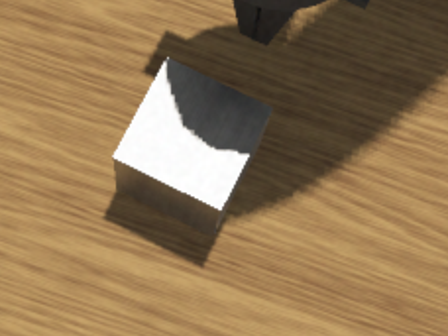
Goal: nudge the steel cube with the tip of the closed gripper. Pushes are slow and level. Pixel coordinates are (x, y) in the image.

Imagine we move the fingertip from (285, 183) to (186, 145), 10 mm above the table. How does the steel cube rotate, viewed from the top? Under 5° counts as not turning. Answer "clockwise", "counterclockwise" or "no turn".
counterclockwise

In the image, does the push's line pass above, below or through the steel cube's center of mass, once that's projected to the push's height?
Above it

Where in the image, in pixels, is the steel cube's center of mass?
(190, 150)

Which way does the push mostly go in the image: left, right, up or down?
left
